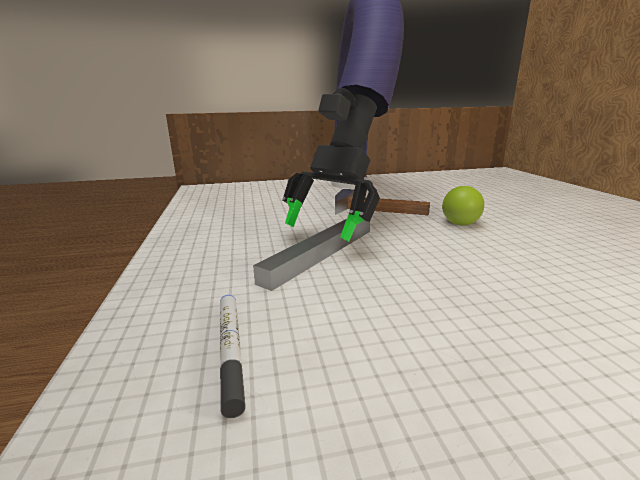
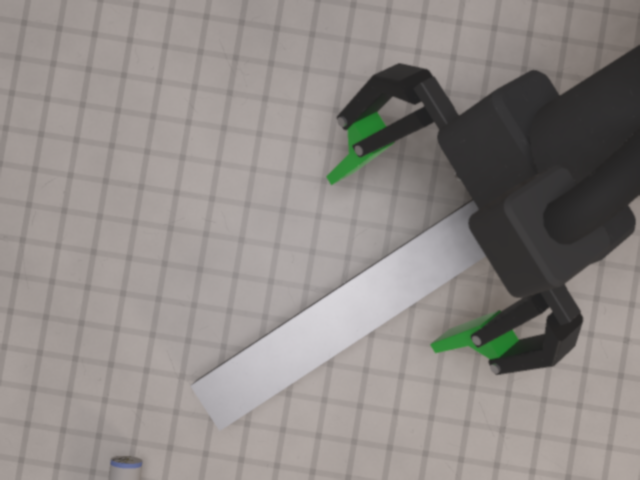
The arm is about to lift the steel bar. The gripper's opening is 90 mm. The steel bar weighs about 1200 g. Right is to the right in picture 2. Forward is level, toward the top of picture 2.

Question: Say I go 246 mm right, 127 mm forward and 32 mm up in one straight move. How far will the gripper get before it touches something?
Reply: All the way
